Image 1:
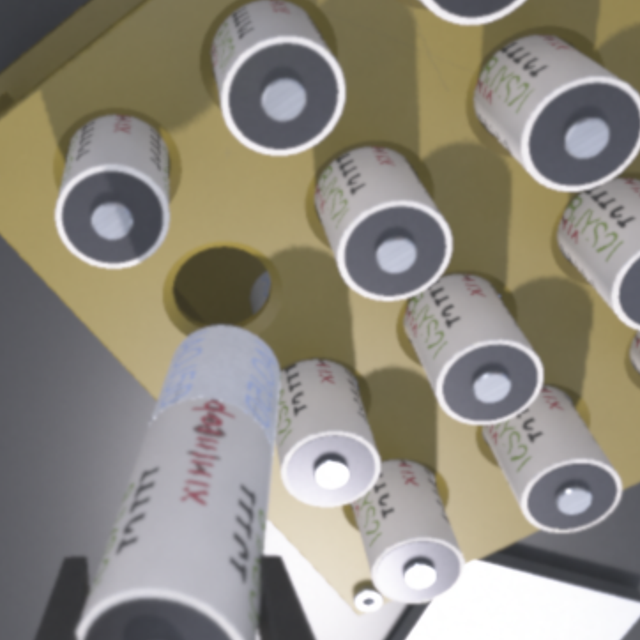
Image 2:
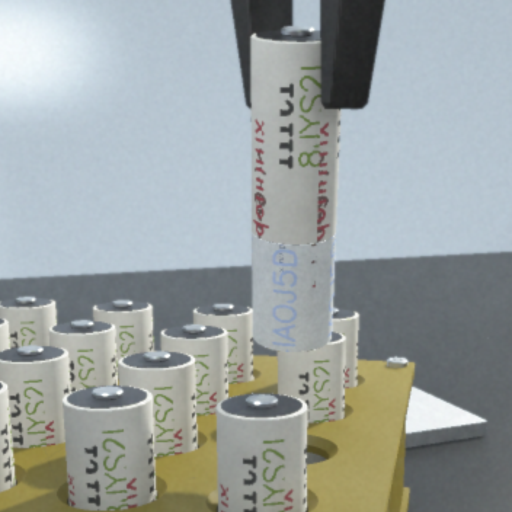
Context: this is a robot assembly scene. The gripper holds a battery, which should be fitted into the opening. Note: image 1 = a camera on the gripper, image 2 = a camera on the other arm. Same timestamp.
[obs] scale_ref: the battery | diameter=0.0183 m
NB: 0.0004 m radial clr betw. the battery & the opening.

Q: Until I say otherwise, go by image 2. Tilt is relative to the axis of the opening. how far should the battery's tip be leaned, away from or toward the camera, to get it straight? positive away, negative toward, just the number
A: -12°
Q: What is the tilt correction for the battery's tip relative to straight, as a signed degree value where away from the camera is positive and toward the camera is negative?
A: -12°
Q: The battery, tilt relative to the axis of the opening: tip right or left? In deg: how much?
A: 1° left
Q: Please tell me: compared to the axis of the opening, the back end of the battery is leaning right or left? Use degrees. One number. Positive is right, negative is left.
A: 1
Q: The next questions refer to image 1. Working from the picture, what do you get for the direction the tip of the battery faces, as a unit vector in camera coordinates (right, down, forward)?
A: [0.19, -0.35, 0.92]
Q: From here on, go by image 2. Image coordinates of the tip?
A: (292, 336)
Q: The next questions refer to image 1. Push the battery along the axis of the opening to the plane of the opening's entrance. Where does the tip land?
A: (215, 291)
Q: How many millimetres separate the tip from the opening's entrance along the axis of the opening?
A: 27.9 mm
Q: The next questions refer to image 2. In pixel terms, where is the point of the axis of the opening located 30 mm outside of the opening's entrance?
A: (290, 326)
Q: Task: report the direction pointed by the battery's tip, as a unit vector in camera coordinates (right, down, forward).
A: [-0.01, 0.88, 0.48]
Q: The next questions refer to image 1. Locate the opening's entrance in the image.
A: (222, 295)
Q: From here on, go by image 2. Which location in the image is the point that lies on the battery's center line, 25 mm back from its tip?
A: (293, 231)
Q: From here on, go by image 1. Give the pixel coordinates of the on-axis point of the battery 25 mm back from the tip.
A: (207, 455)
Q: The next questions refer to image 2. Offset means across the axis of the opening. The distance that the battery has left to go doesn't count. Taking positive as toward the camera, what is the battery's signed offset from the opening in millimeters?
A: +1.5 mm
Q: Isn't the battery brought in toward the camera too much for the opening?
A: Yes
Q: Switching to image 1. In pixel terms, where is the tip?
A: (224, 375)
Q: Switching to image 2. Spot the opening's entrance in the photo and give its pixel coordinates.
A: (289, 448)
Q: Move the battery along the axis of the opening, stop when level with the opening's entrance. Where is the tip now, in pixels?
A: (291, 450)
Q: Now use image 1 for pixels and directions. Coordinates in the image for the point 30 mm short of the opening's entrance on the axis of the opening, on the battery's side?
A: (234, 386)
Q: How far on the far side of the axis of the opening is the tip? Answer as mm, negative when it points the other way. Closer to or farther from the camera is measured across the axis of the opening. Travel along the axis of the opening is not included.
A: -0.9
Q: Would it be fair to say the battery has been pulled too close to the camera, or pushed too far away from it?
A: pulled
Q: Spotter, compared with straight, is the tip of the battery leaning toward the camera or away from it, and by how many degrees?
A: Away from the camera, 9°
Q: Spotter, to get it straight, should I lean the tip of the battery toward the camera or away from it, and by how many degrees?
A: Toward the camera, 9°
